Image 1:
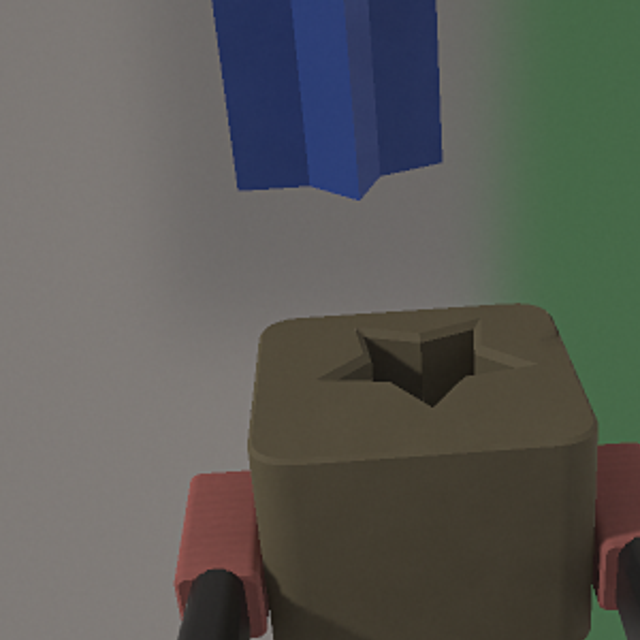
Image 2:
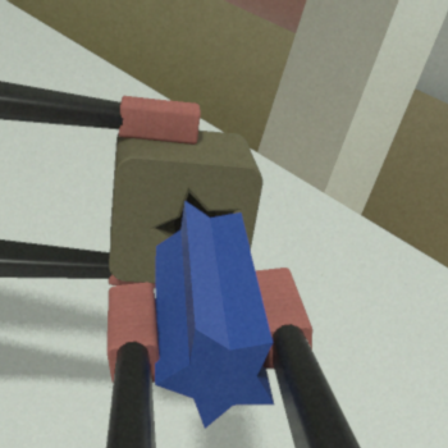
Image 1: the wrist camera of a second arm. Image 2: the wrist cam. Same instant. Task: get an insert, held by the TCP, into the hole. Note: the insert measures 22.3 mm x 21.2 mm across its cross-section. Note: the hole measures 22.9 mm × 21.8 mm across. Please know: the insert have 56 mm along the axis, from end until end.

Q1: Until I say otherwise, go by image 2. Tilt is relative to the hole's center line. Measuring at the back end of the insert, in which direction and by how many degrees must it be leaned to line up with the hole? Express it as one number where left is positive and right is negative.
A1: -2.3°

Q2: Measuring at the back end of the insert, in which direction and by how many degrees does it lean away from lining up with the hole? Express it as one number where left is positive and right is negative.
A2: +2.3°

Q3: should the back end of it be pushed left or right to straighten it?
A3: right

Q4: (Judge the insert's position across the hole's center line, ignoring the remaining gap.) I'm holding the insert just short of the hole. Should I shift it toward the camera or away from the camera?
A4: I should shift it away from the camera.

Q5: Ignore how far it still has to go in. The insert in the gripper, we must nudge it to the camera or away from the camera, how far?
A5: Away from the camera, 9.0 mm.

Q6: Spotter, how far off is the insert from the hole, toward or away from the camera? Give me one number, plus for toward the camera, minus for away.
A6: +9.0 mm

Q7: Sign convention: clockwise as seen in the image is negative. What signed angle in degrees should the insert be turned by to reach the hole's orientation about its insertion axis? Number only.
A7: -11.6

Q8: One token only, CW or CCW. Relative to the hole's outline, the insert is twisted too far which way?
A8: CCW

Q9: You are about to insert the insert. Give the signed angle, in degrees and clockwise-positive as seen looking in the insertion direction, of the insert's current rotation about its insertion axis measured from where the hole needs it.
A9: -11.6°
